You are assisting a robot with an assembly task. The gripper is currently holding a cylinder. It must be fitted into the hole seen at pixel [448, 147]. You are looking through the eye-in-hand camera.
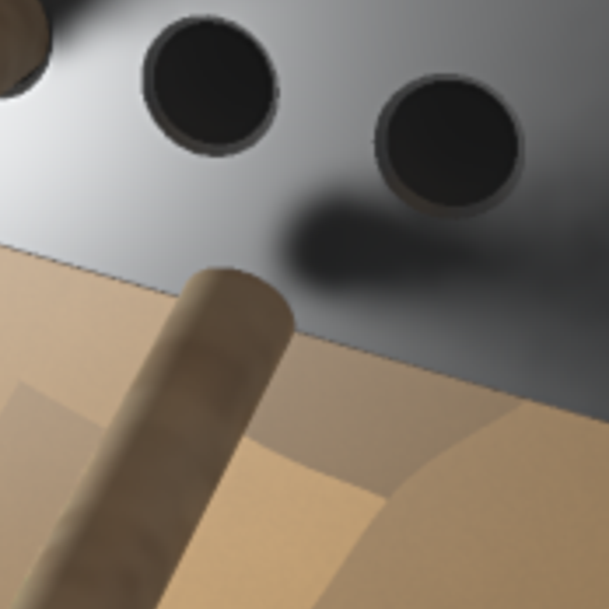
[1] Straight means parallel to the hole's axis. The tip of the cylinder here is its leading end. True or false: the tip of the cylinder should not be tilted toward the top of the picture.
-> True

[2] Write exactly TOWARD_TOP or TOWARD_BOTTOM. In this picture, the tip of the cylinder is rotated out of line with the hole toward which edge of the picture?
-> TOWARD_TOP

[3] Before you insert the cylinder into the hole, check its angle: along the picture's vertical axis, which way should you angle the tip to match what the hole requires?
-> Down

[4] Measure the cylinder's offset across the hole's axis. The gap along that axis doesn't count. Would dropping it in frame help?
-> No

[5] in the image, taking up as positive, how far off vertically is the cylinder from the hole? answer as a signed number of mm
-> -12.3 mm

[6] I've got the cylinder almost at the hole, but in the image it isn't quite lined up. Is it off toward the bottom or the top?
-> bottom

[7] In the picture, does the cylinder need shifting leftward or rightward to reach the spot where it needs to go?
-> It needs shifting rightward.

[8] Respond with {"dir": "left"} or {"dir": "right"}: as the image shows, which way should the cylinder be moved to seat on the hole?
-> {"dir": "right"}
